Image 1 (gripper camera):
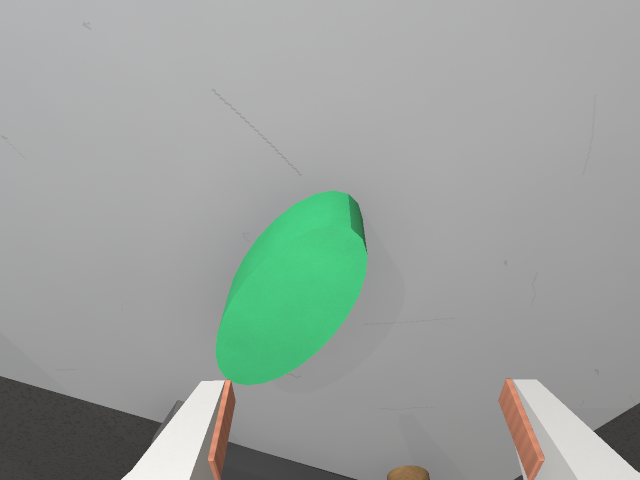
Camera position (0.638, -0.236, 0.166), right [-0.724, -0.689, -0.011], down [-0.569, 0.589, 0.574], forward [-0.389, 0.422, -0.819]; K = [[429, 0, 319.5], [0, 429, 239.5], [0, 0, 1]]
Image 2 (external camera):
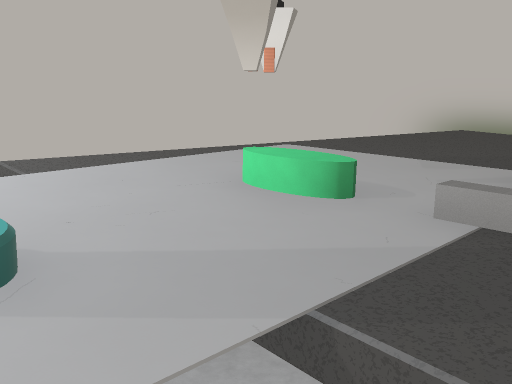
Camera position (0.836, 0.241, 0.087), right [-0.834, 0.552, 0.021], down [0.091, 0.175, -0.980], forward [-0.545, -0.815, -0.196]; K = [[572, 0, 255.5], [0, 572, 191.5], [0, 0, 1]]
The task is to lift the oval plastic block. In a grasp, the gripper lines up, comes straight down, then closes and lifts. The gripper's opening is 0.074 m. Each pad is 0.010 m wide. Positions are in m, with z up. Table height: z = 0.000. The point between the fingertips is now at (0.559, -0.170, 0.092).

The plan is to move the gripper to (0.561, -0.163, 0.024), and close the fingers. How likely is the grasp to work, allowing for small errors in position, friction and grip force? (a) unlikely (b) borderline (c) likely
b
